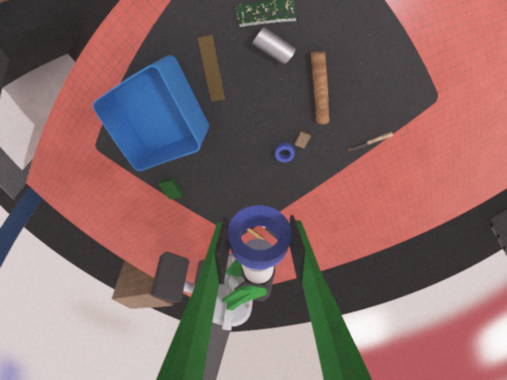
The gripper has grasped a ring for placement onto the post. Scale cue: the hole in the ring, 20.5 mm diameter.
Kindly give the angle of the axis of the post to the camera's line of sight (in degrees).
18 deg

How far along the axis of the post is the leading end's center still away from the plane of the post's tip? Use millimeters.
3.4 mm

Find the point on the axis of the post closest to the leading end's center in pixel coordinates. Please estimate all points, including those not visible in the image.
(257, 253)

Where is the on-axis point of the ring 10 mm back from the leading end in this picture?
(259, 233)

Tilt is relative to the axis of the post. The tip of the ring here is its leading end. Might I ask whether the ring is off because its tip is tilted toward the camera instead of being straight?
Yes

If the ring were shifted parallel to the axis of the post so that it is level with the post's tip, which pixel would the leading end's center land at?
(259, 243)

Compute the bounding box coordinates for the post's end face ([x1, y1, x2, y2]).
[239, 238, 275, 272]

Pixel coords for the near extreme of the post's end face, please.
(258, 272)

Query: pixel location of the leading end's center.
(259, 241)

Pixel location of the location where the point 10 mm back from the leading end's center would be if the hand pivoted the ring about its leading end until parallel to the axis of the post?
(258, 234)

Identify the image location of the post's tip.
(257, 254)

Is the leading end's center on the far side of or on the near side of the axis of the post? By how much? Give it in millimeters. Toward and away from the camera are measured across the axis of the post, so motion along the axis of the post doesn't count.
Far side, 6.6 mm

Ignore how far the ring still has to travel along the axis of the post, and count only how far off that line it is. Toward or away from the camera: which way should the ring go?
Toward the camera

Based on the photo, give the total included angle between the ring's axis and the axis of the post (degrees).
5 deg
